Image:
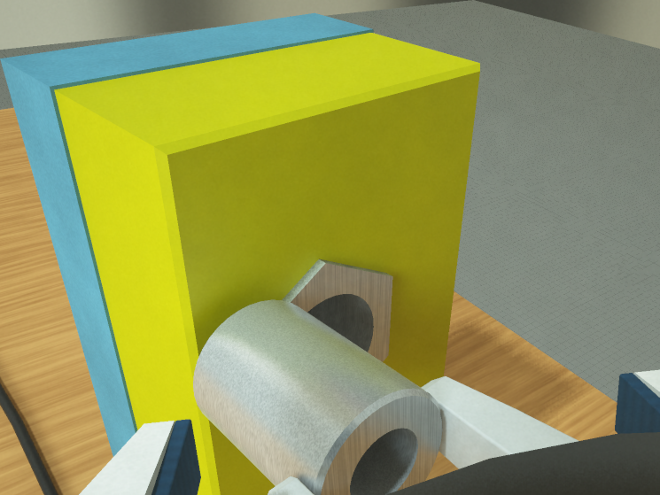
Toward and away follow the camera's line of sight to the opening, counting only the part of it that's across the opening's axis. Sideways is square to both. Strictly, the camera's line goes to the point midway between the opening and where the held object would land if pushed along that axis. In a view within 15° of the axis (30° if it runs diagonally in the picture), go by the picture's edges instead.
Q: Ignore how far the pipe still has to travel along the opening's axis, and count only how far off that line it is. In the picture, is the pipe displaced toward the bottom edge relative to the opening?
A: Yes

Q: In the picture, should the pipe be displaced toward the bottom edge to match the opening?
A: No

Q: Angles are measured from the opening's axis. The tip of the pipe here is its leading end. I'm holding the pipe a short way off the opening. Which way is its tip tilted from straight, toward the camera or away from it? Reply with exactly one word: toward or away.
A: away

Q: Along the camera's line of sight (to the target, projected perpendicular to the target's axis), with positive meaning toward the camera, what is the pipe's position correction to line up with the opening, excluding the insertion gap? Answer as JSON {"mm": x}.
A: {"mm": -25}

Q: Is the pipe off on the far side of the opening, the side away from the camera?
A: No
